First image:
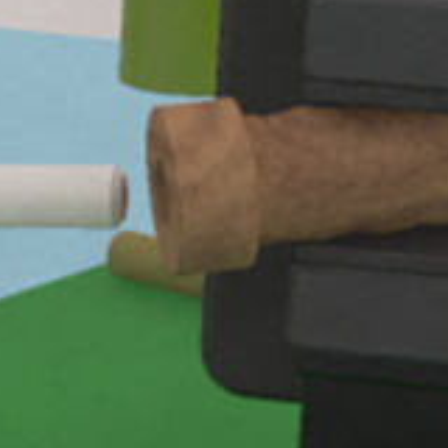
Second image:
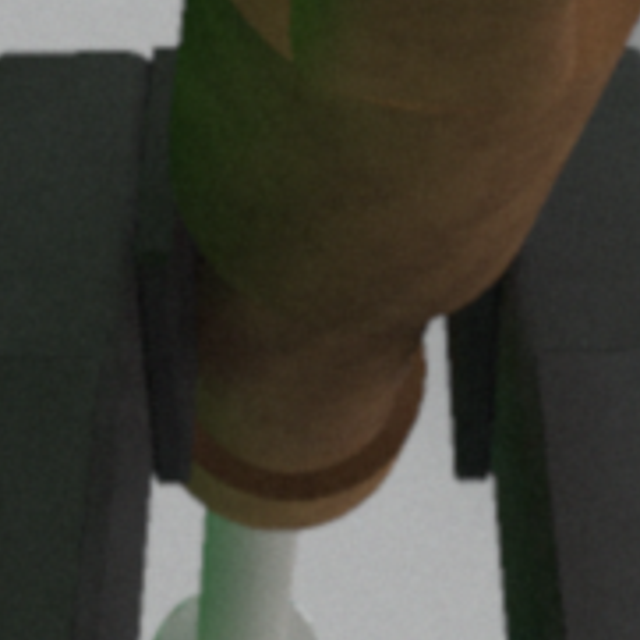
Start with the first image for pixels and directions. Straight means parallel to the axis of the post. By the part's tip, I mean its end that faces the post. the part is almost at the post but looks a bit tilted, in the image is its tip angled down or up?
its tip is angled down.

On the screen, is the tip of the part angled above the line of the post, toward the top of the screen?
No

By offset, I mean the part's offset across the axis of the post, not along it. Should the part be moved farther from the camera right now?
Yes

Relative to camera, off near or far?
Near

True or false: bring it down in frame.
True

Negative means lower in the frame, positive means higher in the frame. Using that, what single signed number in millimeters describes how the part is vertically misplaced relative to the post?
+0.7 mm

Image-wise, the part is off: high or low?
High

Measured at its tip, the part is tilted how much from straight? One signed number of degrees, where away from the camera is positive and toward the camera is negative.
-19°
